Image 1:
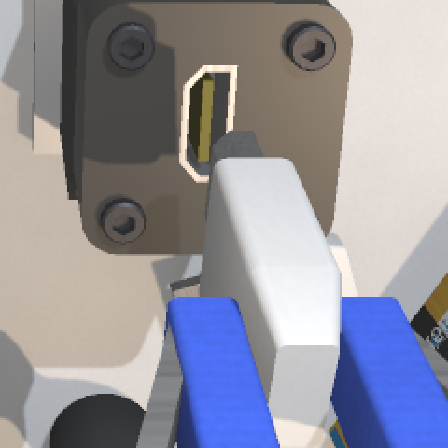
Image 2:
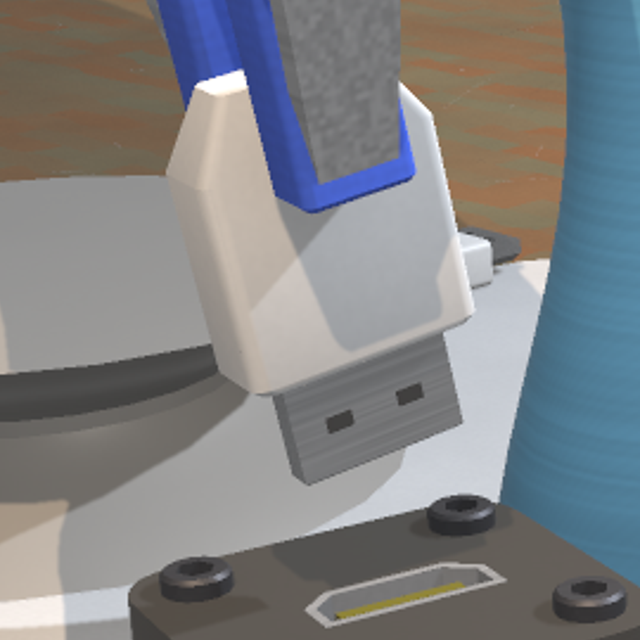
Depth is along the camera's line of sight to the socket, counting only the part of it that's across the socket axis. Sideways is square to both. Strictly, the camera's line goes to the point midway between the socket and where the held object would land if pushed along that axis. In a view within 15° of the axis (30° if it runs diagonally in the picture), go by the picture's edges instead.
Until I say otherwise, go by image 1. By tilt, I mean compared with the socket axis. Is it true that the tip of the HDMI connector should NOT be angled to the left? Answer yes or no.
no
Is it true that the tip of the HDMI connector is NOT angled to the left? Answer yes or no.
yes
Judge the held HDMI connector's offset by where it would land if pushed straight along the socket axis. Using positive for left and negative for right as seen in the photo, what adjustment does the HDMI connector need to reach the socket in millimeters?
-0.7 mm
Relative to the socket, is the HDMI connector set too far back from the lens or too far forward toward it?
Too far back from the lens, 1.2 mm.
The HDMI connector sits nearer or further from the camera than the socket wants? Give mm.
Further, 1.2 mm.
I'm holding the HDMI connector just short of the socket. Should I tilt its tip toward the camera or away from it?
Away from the camera.
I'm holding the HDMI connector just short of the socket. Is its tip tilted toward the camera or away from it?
Toward the camera.
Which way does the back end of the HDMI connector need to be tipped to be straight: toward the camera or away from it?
The back end needs to be tipped toward the camera.
